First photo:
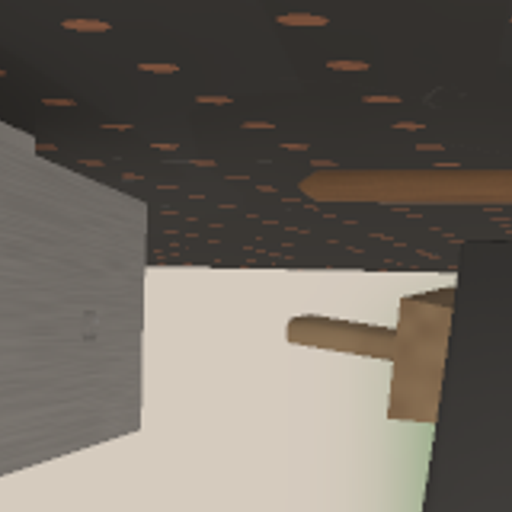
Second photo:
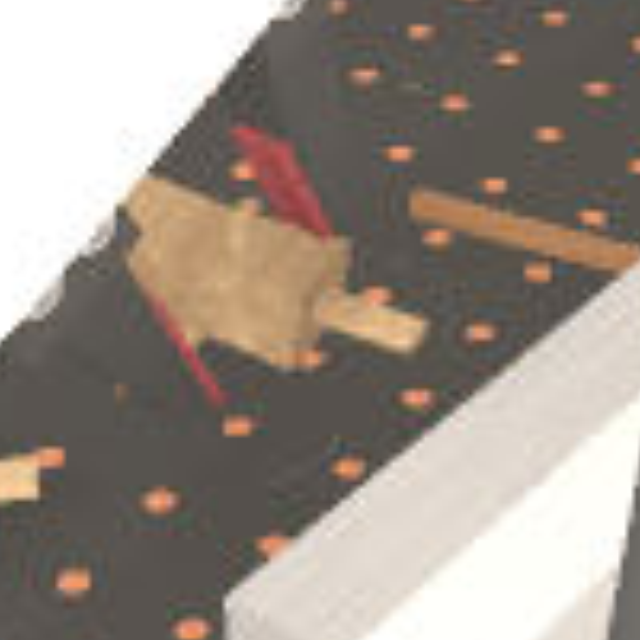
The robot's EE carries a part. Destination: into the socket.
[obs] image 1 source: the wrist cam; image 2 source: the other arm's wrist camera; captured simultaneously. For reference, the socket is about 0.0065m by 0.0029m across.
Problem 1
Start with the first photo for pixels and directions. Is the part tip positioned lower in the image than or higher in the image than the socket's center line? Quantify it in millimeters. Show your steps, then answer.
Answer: Leading end at (298, 328), socket at (89, 326)
Gap along the axis ≈ 20.4 mm
Pushed straight in, it lands at (86, 321)
Its miss has a component of 4.1 px up in the image
Scale that way ≈ 10.55 px/mm
Offset = 4.1 / 10.55 = 0.4 mm
=> Higher, 0.4 mm
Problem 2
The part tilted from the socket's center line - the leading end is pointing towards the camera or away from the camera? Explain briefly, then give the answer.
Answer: If it were straight, the part would be seen about 84° from end-on
It's seen about 67° from end-on
Its tail end leans 84 - 67 = 17° towards the camera, so its leading end points away from the camera
=> Away
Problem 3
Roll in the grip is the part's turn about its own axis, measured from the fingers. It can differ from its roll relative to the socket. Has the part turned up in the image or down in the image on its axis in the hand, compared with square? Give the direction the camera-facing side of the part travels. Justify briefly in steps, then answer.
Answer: Across its leading end, its midline runs from (297, 340) to (299, 315)
Square in the fingers, that would run from (294, 339) to (302, 316)
So it's rolled about 33° down in the image
=> Down
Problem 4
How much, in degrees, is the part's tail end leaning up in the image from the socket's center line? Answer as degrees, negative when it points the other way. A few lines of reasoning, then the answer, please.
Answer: Leading end at (298, 328)
10 mm back along its center line: (398, 345)
If it were straight, that would be at (405, 331)
The difference has a component of 14.3 px down in the image
At about 10.91 px/mm, that's 14.3 / 10.91 = 1.3 mm
Its tail end leans asin(1.3 / 10) = 7° that way, so its leading end points up in the image
=> -7
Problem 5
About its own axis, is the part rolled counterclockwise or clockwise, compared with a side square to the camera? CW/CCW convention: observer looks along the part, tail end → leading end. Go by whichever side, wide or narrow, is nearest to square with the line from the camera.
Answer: Counterclockwise
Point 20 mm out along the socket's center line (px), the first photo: (295, 332)
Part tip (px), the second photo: (418, 338)
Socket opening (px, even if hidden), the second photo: (568, 397)
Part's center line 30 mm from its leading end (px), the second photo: (178, 255)
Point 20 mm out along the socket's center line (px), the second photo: (428, 331)
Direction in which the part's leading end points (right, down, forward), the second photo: [0.95, 0.32, -0.03]
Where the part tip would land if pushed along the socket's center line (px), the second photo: (561, 405)
